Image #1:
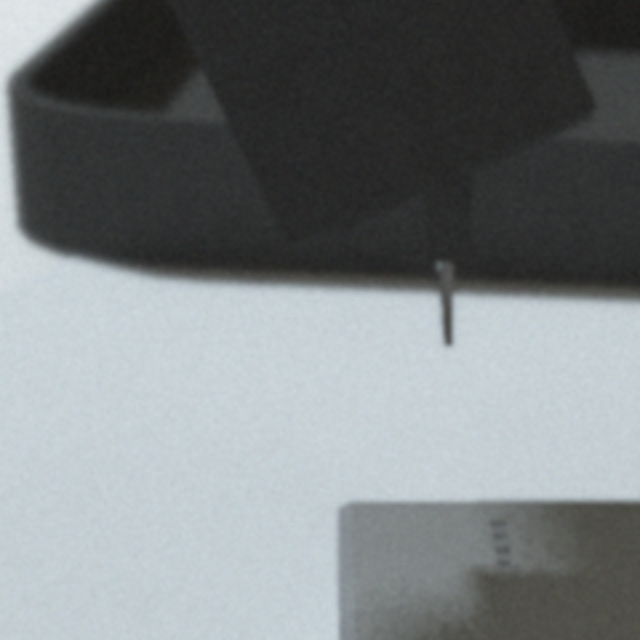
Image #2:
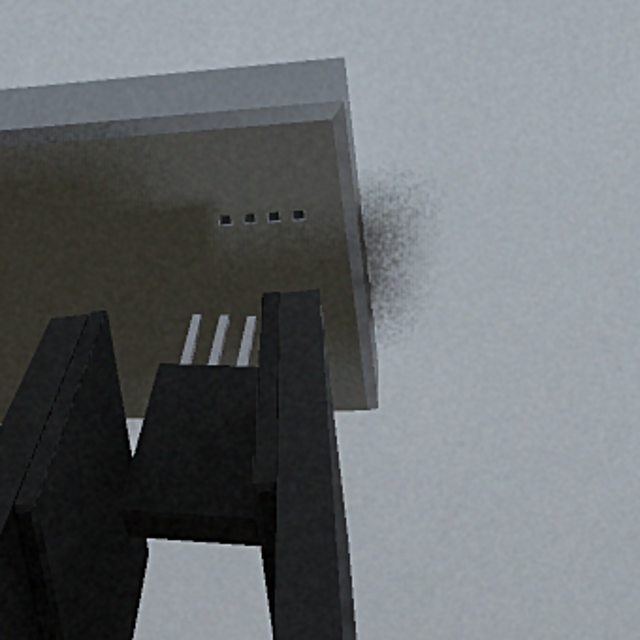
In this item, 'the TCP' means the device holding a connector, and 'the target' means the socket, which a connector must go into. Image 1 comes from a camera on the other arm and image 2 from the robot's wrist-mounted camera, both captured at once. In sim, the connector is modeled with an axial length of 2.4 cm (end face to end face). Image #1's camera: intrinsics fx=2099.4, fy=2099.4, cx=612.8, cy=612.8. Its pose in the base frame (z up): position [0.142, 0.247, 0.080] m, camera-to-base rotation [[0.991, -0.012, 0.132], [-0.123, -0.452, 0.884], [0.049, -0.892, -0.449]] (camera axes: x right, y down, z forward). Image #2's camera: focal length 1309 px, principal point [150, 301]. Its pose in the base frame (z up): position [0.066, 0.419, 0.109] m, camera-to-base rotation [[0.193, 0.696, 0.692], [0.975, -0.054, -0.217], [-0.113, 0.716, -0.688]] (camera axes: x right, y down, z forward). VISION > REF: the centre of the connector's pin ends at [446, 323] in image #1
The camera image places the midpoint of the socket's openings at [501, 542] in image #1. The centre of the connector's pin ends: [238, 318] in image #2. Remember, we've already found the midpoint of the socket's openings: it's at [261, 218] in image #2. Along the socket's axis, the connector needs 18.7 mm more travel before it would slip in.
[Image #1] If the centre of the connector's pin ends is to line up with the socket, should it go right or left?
Right
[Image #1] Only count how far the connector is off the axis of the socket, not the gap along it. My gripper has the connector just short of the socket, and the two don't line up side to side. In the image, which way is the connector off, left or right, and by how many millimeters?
Left, 4.7 mm
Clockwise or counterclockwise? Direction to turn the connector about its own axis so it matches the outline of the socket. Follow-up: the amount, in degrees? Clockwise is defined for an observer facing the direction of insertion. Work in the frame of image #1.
Counterclockwise, 1°
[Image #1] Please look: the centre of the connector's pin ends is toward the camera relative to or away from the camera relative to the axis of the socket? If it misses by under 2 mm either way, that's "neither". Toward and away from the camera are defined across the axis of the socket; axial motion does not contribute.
neither
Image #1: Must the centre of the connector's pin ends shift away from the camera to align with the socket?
Yes
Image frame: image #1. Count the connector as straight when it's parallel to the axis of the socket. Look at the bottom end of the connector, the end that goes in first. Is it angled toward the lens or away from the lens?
away
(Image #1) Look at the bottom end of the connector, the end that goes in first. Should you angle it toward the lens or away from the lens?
toward
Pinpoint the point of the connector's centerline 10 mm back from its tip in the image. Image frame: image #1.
[444, 198]
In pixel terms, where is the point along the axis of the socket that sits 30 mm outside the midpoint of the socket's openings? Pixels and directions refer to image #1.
[512, 177]
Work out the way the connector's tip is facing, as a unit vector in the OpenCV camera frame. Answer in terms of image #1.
[-0.03, 0.85, 0.53]
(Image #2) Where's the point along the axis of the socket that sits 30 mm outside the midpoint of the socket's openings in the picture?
[242, 449]
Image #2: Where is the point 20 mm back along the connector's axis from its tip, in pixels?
[198, 494]
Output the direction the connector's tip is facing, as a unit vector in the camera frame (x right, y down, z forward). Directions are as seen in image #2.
[0.21, -0.70, 0.69]
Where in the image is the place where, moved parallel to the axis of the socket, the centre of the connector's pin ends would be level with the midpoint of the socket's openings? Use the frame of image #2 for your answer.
[250, 183]
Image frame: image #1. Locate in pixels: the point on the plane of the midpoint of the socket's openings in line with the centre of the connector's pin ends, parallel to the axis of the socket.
[443, 545]
